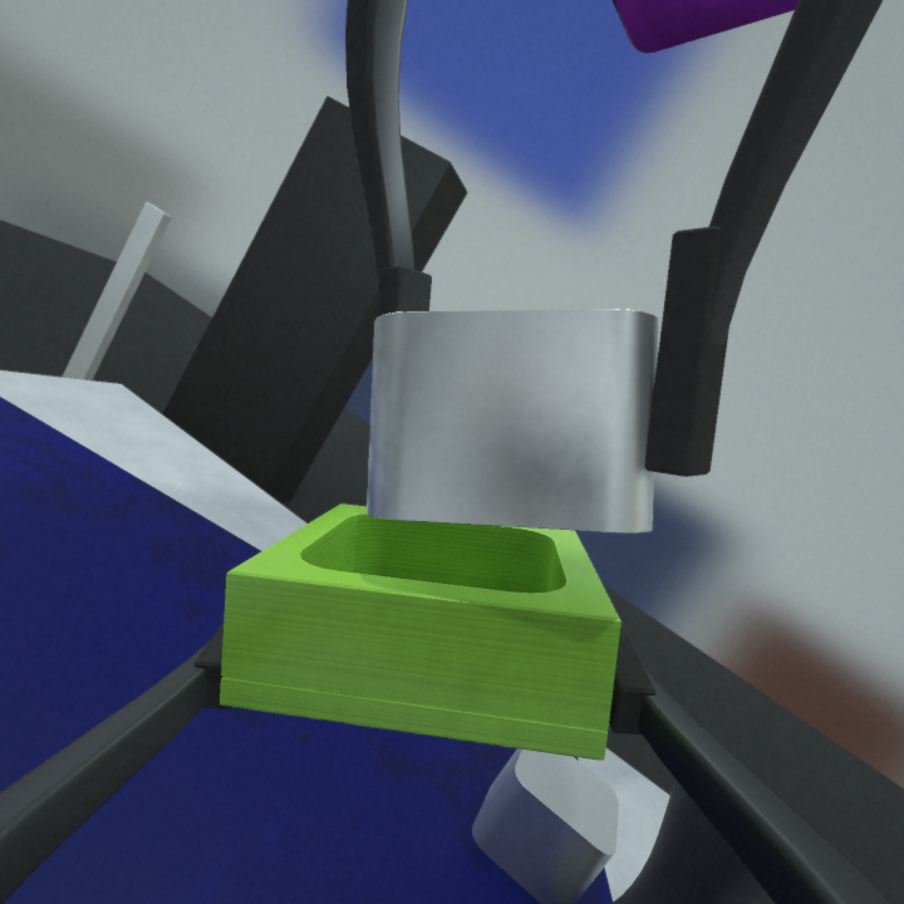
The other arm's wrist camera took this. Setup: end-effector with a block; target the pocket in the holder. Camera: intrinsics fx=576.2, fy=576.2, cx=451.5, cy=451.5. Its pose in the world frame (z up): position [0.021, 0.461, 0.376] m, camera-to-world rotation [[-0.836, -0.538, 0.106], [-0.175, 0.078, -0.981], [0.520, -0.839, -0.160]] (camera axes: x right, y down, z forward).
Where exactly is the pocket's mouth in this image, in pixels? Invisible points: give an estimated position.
(441, 545)
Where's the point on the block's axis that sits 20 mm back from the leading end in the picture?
(515, 408)
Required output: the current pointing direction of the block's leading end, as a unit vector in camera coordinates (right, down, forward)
[-0.04, 1.00, -0.02]
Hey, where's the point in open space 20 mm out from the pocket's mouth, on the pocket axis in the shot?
(449, 454)
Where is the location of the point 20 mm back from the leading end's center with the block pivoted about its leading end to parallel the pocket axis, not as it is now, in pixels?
(522, 408)
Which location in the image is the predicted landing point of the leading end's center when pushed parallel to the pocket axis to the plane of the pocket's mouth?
(506, 571)
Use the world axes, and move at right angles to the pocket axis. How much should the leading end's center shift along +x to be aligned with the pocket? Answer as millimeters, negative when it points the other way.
14
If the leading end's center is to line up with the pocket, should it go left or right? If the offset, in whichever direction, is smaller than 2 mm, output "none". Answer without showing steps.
Left
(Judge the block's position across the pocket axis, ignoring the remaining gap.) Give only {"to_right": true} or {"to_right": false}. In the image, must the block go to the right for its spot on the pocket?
{"to_right": false}
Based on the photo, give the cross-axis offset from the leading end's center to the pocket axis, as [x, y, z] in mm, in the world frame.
[13.6, -12.9, -6.8]
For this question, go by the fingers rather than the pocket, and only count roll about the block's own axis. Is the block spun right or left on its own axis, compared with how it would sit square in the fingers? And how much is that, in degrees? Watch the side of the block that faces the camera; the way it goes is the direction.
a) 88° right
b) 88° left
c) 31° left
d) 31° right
d
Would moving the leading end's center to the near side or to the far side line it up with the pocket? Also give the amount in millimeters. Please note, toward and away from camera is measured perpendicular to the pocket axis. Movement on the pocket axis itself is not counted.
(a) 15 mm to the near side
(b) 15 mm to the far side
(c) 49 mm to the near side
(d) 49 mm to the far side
b
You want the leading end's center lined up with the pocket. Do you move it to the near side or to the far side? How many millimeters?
Far side, 15 mm
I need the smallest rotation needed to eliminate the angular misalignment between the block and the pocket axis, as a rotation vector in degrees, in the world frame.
[-5, -4, 3]
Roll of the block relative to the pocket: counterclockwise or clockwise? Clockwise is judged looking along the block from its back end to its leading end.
Clockwise
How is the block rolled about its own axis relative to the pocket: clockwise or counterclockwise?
Clockwise
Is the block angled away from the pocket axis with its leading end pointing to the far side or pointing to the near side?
Near side
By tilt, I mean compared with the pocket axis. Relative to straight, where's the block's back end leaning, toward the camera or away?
It's leaning away from the camera.
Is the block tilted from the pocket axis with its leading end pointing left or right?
Right
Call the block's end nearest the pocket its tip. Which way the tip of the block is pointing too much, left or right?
It points too much to the right.
